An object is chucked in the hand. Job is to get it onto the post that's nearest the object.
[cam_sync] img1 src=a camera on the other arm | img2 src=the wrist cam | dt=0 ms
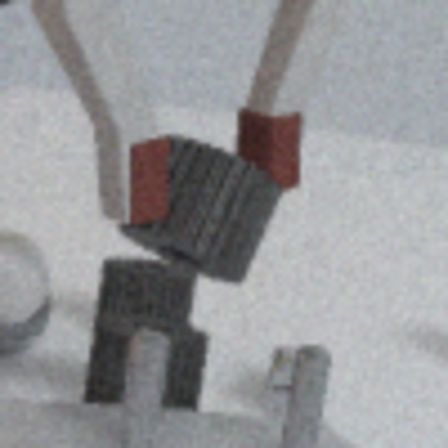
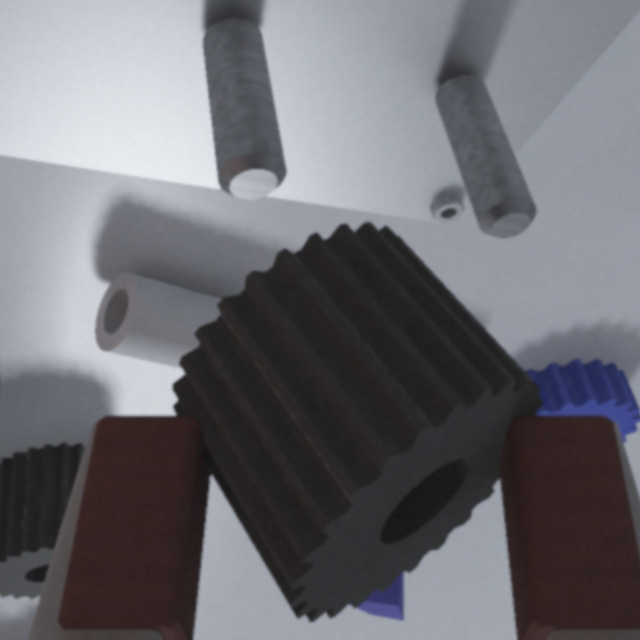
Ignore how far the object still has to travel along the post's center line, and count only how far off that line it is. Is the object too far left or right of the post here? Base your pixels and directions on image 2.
right
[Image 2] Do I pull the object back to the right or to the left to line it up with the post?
left
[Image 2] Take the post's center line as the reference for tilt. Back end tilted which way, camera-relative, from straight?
Toward the camera.
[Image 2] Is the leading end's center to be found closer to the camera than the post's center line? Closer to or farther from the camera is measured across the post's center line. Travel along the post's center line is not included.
No
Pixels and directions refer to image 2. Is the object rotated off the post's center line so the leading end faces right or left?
Left
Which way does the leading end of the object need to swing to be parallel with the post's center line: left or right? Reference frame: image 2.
Right
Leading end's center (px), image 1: (180,255)
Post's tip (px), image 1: (151,333)
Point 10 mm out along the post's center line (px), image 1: (158,288)
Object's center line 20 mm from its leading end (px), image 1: (217,172)
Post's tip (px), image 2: (253,184)
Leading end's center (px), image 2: (297,330)
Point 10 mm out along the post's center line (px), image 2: (264,256)
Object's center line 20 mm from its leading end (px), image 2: (413,485)
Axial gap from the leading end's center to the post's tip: 17.9 mm
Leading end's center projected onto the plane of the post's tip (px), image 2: (274,195)
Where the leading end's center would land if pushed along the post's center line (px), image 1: (168,336)
